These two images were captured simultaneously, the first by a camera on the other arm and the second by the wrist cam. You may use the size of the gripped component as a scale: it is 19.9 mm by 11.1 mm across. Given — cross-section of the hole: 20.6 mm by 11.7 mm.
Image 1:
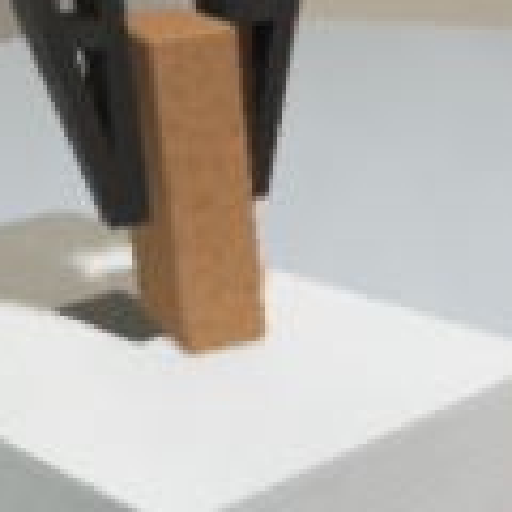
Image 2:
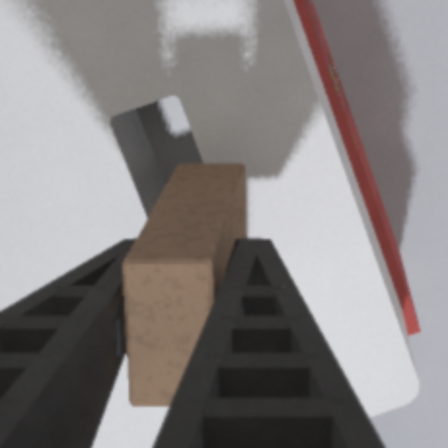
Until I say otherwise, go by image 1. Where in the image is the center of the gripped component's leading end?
[201, 322]

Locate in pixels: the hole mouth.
[127, 315]

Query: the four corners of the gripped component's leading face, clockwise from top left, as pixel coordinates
[143, 309], [210, 293], [263, 336], [191, 354]

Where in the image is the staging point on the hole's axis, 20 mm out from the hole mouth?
[114, 174]

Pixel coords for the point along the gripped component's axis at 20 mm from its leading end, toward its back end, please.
[184, 178]

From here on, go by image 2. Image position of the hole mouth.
[165, 165]

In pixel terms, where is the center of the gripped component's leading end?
[212, 221]

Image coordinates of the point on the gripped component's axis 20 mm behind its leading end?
[194, 270]

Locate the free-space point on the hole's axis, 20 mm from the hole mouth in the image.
[148, 205]

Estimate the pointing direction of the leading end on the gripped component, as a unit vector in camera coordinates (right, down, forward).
[0.00, -0.19, 0.98]

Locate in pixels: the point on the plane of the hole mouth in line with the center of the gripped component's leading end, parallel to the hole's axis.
[213, 220]

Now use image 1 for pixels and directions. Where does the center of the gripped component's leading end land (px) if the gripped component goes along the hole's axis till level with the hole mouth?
[201, 326]

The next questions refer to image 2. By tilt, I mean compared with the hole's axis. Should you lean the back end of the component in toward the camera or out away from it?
toward

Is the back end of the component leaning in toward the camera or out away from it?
away

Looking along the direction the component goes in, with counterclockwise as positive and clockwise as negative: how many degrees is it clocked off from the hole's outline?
-19°

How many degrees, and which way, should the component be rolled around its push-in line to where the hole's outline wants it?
19° counterclockwise.

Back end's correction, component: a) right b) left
a

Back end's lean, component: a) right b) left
b

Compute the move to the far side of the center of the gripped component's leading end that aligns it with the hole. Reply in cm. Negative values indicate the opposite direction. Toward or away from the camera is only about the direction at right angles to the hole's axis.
-0.7

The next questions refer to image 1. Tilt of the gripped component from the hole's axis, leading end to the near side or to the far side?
Far side

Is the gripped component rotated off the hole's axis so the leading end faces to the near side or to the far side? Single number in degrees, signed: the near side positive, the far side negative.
-2
